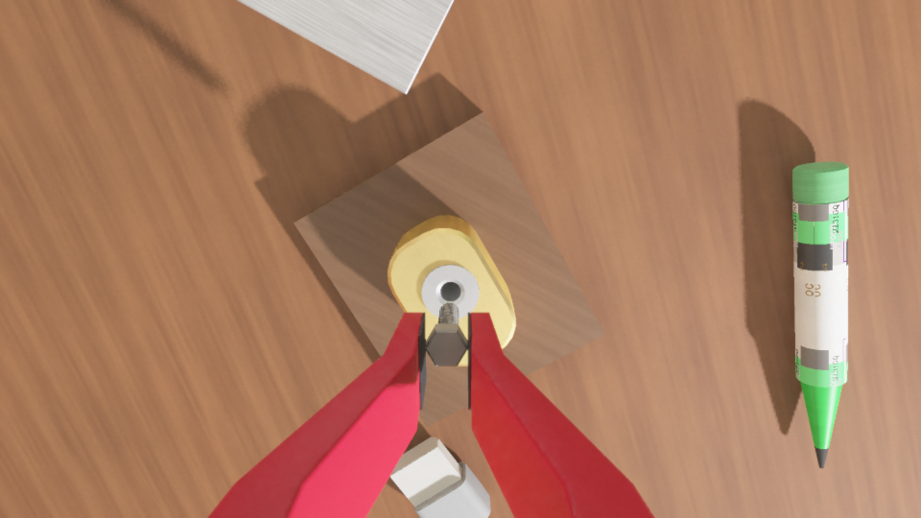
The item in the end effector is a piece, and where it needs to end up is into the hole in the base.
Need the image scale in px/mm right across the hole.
3.1
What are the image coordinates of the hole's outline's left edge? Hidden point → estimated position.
(439, 292)
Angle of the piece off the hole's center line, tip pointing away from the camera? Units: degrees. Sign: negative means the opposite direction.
5
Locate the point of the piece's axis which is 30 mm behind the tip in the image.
(446, 341)
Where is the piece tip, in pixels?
(449, 311)
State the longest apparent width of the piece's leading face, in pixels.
19 px
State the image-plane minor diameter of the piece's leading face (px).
19 px
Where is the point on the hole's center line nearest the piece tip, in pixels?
(449, 307)
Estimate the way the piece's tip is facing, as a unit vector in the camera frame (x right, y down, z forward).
[0.00, -0.17, 0.98]
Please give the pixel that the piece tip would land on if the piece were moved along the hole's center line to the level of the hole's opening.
(450, 297)
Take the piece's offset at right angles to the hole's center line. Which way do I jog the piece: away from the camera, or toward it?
toward
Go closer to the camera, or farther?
Closer.
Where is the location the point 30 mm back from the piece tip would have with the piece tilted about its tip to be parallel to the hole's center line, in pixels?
(447, 351)
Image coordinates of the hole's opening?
(450, 292)
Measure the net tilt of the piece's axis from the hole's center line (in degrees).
5 degrees
